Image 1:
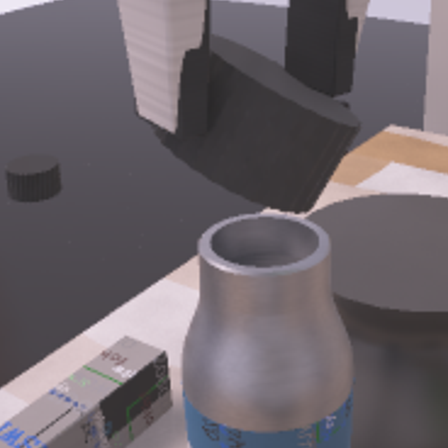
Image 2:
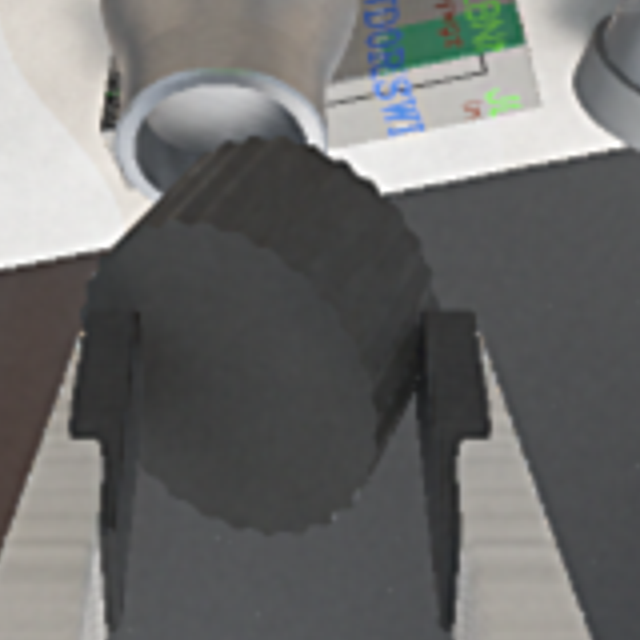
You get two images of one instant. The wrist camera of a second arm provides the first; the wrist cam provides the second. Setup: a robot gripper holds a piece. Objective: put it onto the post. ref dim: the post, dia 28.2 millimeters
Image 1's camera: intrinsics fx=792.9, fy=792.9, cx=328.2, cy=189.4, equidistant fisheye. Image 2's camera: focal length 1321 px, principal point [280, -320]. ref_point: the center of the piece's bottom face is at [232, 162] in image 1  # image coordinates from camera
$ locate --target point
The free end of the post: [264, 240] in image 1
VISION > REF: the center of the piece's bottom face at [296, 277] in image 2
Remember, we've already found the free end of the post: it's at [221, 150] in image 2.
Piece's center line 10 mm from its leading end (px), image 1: [257, 117]
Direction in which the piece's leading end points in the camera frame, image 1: [-0.50, 0.83, 0.23]
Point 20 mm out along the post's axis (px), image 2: [214, 282]
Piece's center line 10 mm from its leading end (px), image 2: [258, 328]
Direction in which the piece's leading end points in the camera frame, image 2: [0.43, -0.17, 0.89]
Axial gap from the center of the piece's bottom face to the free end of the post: 20.8 mm
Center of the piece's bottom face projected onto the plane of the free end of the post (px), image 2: [294, 139]
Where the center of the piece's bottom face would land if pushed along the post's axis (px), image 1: [235, 258]
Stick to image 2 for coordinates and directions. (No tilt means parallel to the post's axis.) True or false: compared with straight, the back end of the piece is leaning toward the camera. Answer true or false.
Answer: true
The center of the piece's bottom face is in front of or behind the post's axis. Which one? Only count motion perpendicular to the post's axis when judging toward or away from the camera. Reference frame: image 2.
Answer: In front
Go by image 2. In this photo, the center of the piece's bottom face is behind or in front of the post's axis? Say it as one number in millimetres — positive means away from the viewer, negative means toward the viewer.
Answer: -2.2
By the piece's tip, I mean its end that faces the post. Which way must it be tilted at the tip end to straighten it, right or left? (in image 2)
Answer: left
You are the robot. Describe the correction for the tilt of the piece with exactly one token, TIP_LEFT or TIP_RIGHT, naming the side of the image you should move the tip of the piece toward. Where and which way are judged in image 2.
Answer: TIP_LEFT
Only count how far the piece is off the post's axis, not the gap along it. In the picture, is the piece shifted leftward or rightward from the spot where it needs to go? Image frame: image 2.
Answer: It's shifted rightward.
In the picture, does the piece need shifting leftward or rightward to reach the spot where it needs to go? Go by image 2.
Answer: It needs shifting leftward.
